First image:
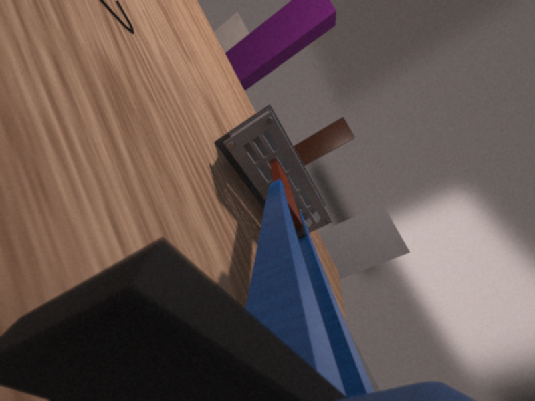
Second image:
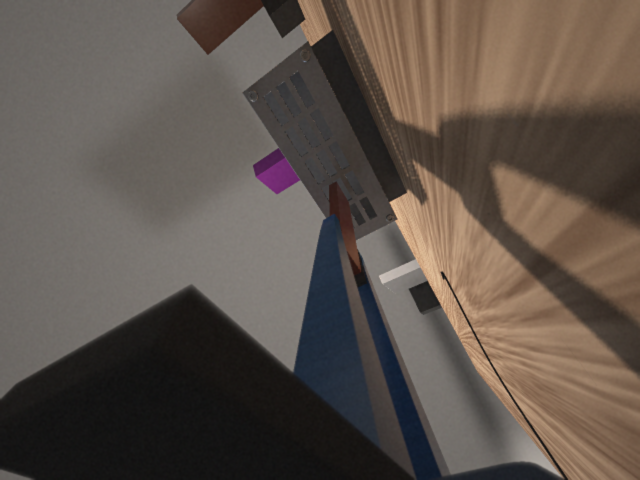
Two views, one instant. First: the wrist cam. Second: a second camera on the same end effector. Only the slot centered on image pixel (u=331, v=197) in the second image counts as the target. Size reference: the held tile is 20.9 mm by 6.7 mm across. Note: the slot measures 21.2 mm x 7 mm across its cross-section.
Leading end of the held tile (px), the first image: (277, 168)
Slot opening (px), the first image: (284, 163)
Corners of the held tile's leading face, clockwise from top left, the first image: (269, 161), (275, 157), (285, 174), (280, 178)
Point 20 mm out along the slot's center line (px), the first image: (285, 170)
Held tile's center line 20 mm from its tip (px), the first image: (279, 175)
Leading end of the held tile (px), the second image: (339, 193)
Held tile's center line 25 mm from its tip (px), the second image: (340, 207)
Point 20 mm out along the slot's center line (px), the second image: (332, 207)
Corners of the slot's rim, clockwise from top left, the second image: (320, 188), (328, 184), (341, 205), (333, 209)
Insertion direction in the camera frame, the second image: [-0.01, -0.51, 0.86]
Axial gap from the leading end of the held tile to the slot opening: 3.1 mm
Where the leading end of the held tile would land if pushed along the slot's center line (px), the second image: (338, 192)
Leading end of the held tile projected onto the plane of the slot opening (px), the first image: (277, 166)

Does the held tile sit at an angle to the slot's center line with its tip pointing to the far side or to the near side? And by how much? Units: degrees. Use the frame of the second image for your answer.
Near side, 2°

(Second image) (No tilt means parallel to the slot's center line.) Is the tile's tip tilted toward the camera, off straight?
Yes.

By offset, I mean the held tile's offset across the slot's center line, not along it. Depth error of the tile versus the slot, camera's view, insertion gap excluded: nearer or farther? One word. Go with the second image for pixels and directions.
nearer

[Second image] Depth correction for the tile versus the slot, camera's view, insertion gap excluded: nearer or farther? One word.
farther

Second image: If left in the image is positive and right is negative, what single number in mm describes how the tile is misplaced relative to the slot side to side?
-6.8 mm

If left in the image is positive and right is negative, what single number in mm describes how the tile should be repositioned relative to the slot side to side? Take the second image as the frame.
+6.8 mm
